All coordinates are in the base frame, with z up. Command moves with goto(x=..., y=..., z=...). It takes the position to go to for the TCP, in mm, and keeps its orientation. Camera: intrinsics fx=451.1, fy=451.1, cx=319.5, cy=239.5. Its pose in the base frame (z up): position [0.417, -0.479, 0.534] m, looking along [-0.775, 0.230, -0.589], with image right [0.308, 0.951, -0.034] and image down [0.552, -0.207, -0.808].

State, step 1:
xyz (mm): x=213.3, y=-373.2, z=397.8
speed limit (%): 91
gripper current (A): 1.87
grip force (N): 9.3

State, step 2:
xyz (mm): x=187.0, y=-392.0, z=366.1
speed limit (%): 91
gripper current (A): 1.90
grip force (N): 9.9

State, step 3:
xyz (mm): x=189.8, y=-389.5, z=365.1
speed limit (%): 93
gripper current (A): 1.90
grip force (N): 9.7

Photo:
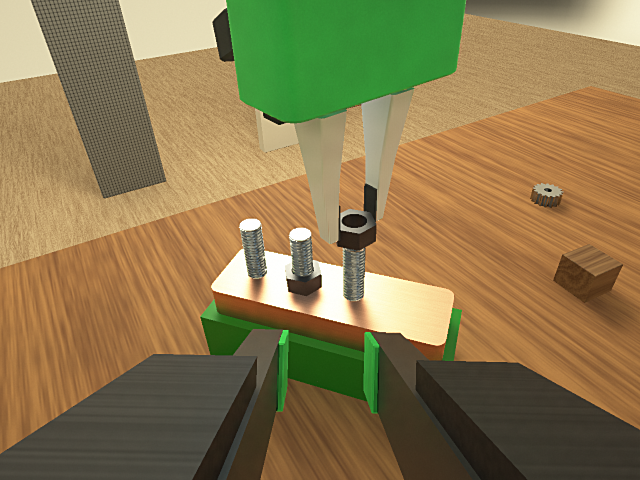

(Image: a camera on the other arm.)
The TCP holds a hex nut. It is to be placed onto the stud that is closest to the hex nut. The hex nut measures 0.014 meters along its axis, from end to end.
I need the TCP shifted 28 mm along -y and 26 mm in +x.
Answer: goto(x=215.8, y=-417.5, z=365.1)
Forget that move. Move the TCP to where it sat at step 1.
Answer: goto(x=213.3, y=-373.2, z=397.8)
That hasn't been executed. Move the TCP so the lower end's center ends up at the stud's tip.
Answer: goto(x=189.8, y=-389.3, z=359.8)
